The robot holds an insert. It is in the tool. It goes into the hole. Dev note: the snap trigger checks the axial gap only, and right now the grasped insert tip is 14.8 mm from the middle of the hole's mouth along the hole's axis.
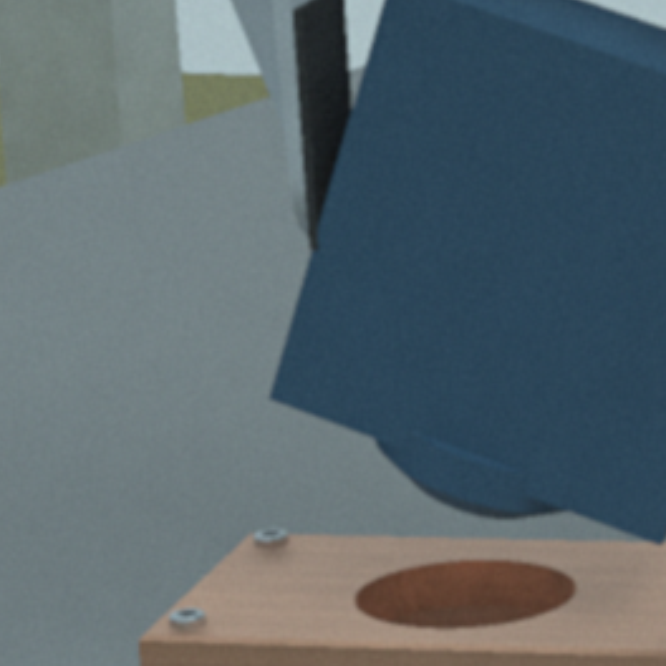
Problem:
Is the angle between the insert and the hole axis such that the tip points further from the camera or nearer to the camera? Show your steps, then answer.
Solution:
If it were straight, the insert would be seen about 74° from end-on
It's seen about 69° from end-on
Its rear end leans 74 - 69 = 5° nearer to the camera, so its tip points further from the camera
So: Further

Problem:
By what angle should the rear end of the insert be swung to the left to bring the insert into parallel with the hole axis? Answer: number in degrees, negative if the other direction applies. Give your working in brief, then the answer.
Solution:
Tip at (471, 490)
50 mm back along its center line: (573, 163)
If it were straight, that would be at (450, 142)
The difference has a component of 120.6 px to the right
At about 7.28 px/mm, that's 120.6 / 7.28 = 16.6 mm
Its rear end leans asin(16.6 / 50) = 19° that way, so its tip points to the left
So: 19

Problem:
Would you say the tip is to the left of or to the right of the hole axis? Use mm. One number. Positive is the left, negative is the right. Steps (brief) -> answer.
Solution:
Tip at (471, 490), hole at (465, 593)
Gap along the axis ≈ 14.8 mm
Pushed straight in, it lands at (478, 591)
Its miss has a component of 13.0 px to the right
Scale that way ≈ 7.07 px/mm
Offset = 13.0 / 7.07 = 1.8 mm
So: -1.8

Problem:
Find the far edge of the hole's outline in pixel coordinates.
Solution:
(463, 560)

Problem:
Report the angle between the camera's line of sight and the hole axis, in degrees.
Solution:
72 degrees

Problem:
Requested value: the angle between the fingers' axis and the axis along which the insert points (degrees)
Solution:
20 degrees

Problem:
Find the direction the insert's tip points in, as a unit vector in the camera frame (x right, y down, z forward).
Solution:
[-0.27, 0.92, 0.28]

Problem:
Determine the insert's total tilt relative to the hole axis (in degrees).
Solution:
20 degrees
